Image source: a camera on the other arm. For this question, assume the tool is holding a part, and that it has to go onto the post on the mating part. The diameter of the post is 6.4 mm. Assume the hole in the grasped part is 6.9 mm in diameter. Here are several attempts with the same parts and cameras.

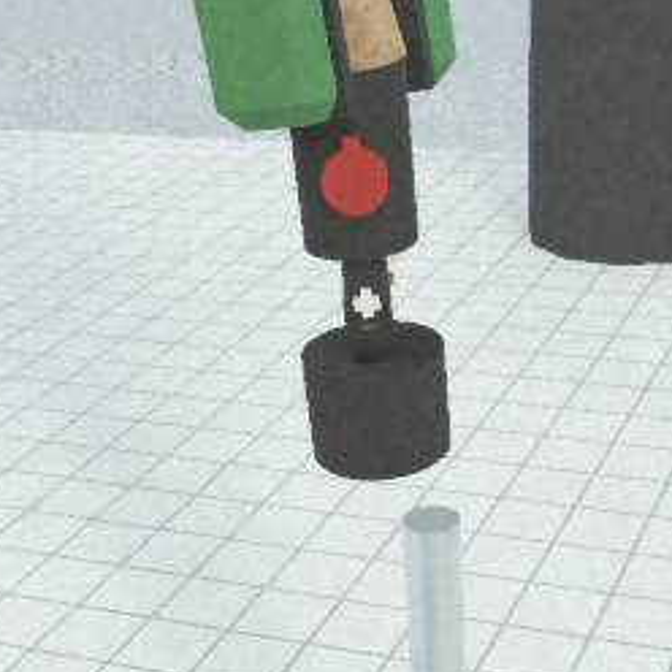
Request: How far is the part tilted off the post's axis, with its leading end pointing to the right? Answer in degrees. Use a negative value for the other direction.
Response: 2
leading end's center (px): (382, 449)
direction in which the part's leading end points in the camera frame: [0.08, 0.83, 0.56]

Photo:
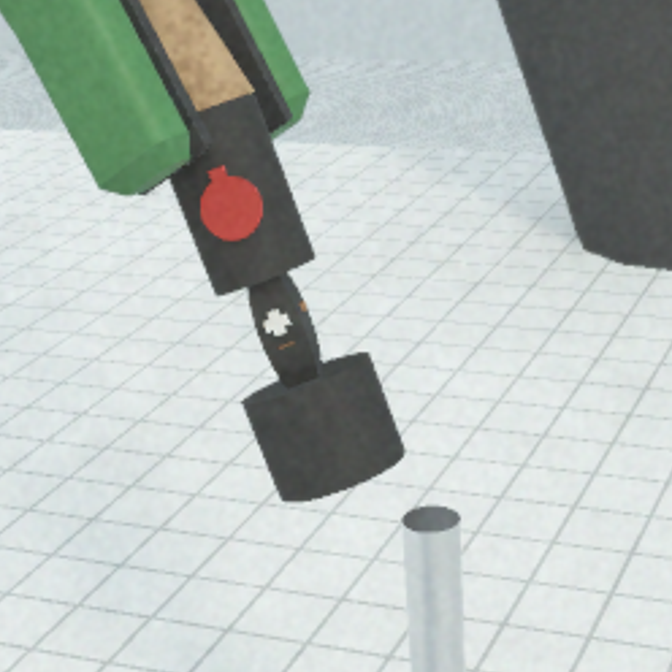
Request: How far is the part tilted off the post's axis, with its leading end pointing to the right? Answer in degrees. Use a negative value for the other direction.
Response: 17
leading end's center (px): (343, 476)
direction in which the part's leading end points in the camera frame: [0.34, 0.89, 0.31]

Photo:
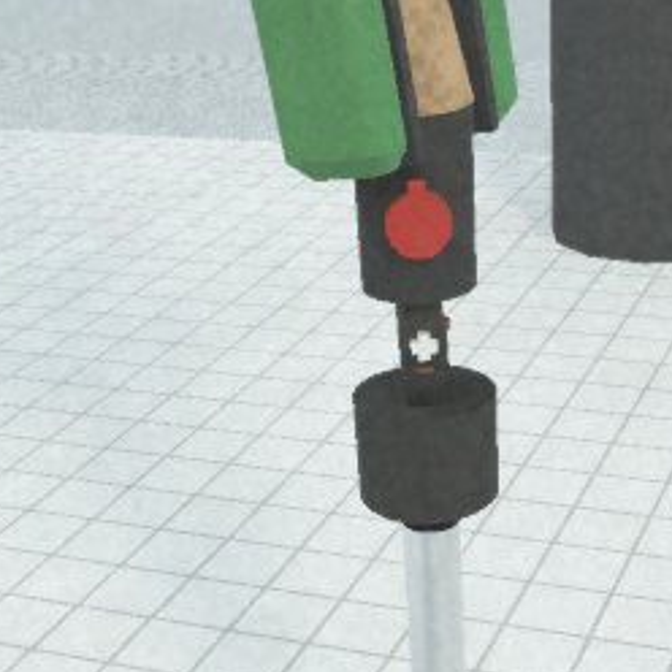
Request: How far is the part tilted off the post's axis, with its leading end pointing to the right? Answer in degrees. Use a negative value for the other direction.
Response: 0
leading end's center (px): (429, 492)
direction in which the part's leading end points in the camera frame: [0.05, 0.84, 0.53]

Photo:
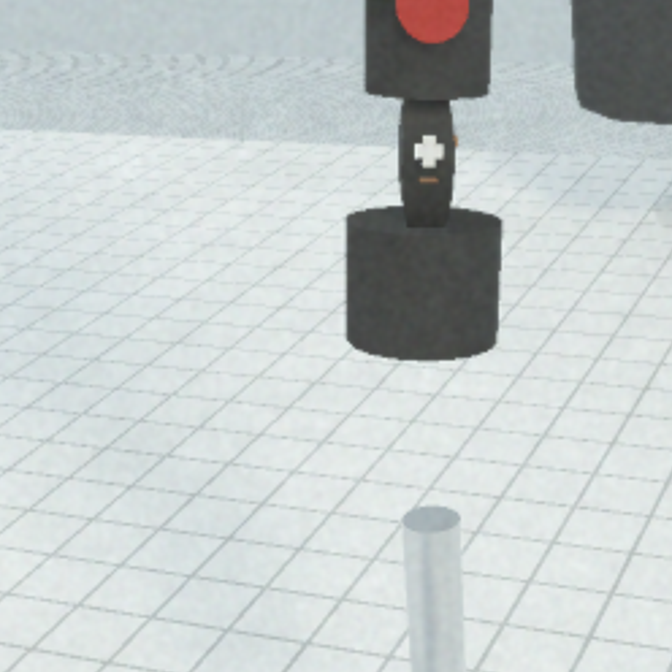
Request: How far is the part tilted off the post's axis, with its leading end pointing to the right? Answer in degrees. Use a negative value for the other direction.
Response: -4
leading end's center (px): (421, 341)
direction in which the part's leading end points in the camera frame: [-0.02, 0.90, 0.44]

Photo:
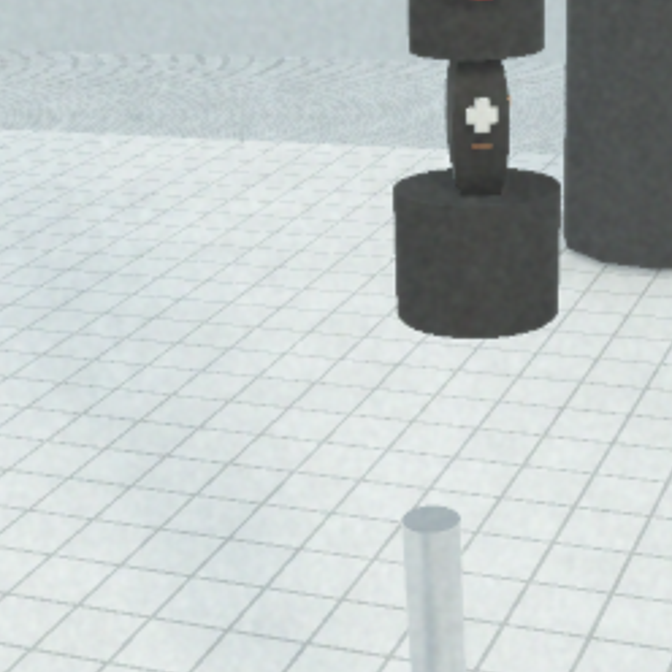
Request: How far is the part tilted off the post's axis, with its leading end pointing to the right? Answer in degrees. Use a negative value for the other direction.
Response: -1
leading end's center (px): (477, 313)
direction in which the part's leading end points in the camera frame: [0.03, 0.87, 0.50]

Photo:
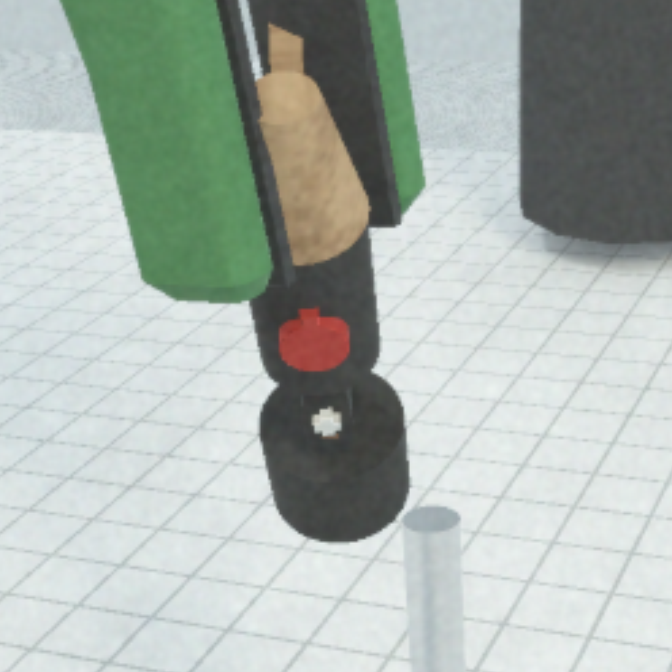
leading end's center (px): (341, 486)
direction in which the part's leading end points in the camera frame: [0.04, 0.48, 0.87]

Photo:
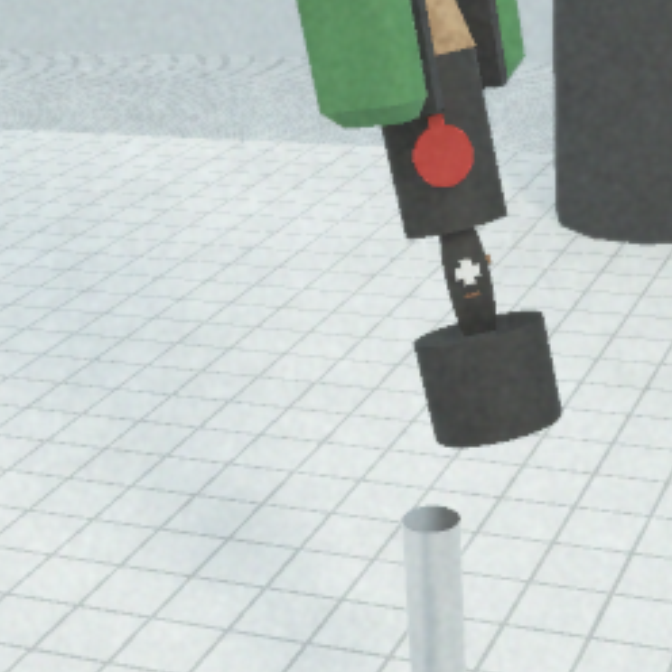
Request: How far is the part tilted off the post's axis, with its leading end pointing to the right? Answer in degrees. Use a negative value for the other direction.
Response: 10
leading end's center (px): (499, 428)
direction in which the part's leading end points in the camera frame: [0.22, 0.91, 0.34]

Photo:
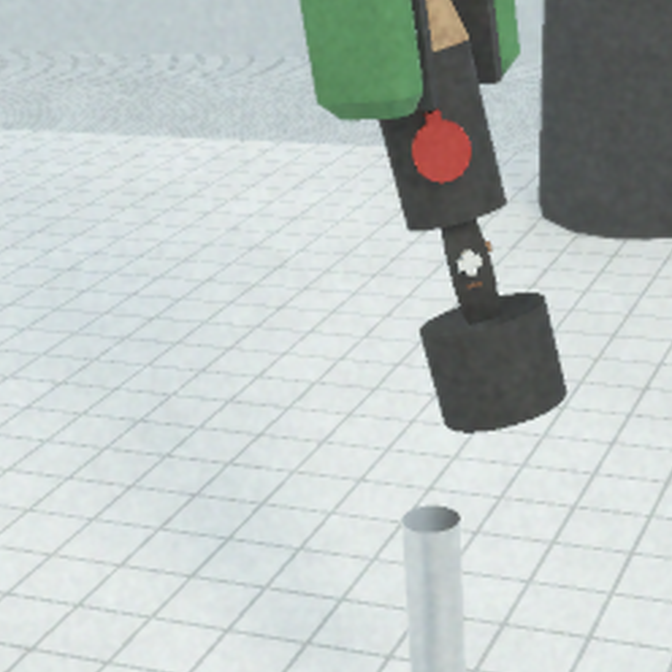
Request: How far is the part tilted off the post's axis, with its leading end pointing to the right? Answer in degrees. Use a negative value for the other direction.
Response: 12
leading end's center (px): (505, 409)
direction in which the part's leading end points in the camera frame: [0.26, 0.88, 0.40]
